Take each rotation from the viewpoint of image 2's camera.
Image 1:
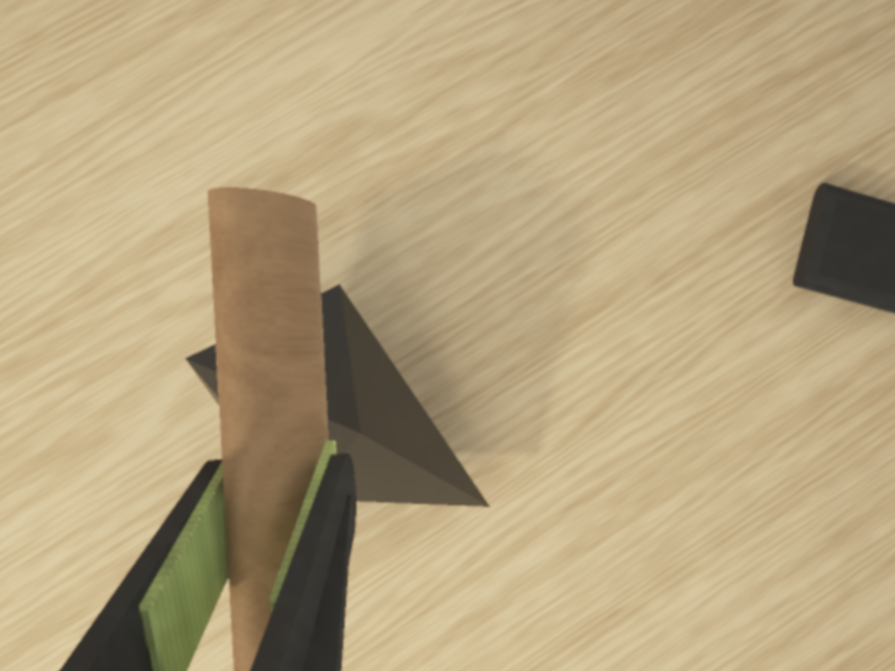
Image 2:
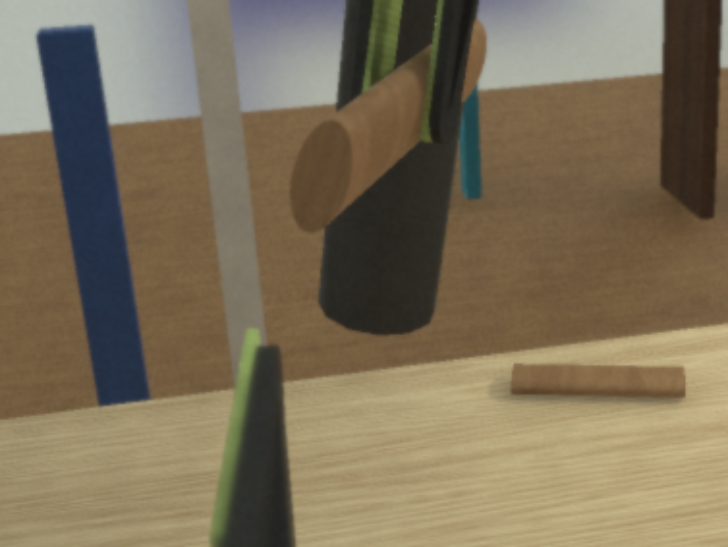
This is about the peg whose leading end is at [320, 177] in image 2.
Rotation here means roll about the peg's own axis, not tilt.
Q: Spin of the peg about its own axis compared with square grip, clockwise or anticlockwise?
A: clockwise
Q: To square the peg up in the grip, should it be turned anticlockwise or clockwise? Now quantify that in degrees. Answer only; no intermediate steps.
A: anticlockwise, 16.7°
